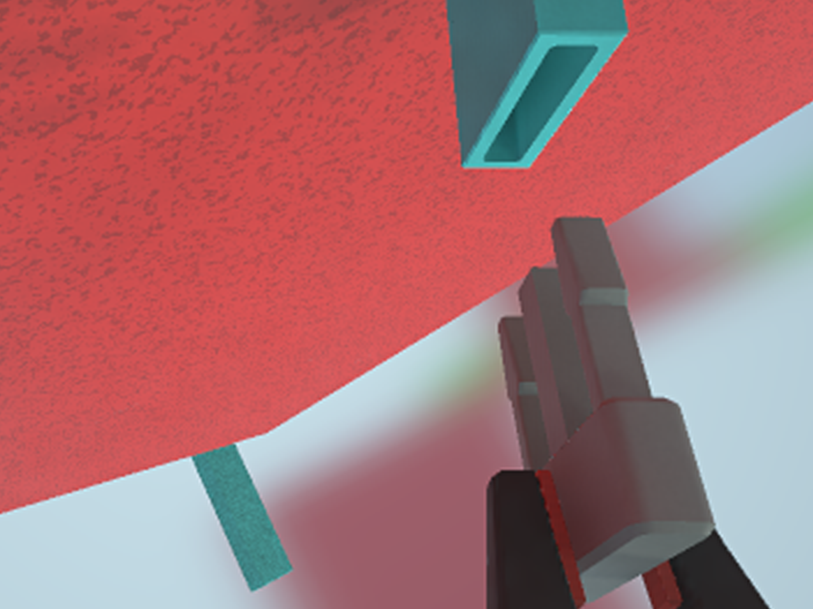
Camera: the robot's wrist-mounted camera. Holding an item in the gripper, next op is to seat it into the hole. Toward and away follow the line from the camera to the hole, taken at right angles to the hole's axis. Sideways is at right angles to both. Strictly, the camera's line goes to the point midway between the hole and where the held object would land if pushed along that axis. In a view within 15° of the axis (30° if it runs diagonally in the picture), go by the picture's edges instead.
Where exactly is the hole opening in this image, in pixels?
[533, 111]
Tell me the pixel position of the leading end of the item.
[544, 277]
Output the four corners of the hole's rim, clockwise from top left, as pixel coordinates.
[551, 45], [601, 45], [519, 162], [480, 162]
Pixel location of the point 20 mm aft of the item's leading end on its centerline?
[572, 401]
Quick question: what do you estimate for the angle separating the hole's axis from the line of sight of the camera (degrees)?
61.3
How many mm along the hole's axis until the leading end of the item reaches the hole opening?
25.6 mm
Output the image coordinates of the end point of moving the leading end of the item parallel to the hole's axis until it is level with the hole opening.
[525, 126]
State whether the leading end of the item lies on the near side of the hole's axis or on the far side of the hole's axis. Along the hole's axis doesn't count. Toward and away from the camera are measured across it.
far side
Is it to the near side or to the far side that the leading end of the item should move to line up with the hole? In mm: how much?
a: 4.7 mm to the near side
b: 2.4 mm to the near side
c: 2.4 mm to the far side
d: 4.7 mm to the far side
a
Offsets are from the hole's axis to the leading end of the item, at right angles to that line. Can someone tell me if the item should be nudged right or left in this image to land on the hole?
It should be nudged right.
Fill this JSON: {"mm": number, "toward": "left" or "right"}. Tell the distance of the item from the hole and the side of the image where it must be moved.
{"mm": 1.5, "toward": "right"}
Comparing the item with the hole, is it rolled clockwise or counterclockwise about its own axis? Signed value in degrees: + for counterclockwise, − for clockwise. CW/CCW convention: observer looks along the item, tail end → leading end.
0.1
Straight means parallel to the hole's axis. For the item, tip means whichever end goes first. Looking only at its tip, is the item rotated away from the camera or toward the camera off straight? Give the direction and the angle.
Away from the camera, 12.0°
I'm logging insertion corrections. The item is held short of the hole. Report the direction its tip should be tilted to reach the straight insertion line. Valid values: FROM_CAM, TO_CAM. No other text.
TO_CAM
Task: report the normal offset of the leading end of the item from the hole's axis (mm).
4.9
